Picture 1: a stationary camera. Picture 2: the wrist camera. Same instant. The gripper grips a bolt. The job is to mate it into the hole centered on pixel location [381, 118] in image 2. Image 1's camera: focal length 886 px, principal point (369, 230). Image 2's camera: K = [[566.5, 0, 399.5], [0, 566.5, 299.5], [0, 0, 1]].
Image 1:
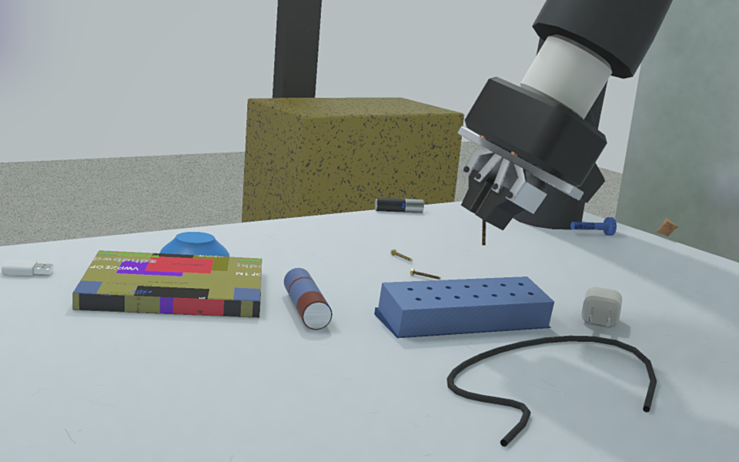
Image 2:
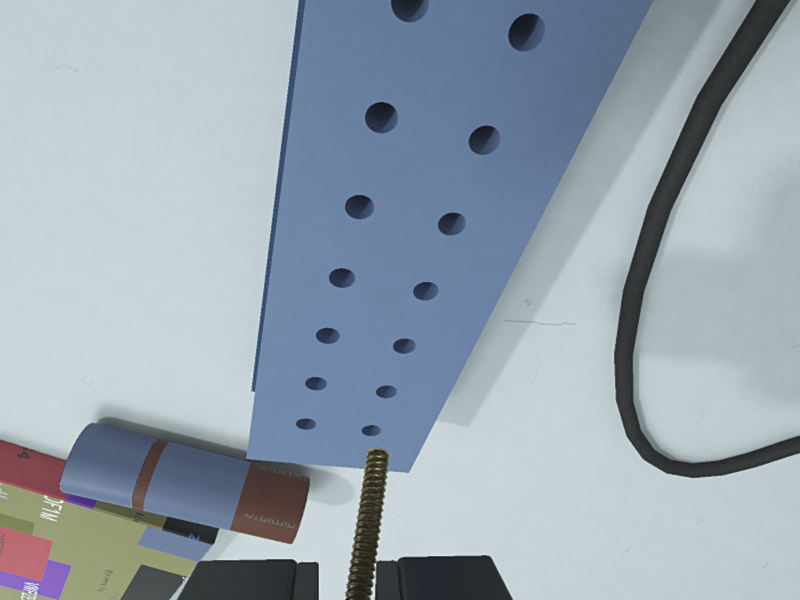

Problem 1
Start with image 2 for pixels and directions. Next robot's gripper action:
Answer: Swing the bolt's tail end 9° to the right and 5° nearer to the camera, pivoting on its tip. Move the bolt 1.7 mm to the right and 26.2 mm nearer to the camera. Then push it straight in.
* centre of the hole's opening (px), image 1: (503, 285)
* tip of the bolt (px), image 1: (483, 245)
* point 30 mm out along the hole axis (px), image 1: (511, 248)
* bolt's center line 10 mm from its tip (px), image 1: (483, 231)
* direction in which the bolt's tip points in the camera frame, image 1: [0.02, 0.95, 0.31]
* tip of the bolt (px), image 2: (378, 452)
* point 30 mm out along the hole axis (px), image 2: (388, 261)
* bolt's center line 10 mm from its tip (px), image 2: (367, 535)
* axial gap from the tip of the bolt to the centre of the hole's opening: 35.3 mm
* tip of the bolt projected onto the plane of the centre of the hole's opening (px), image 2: (374, 265)
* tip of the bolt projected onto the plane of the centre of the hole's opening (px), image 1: (474, 289)
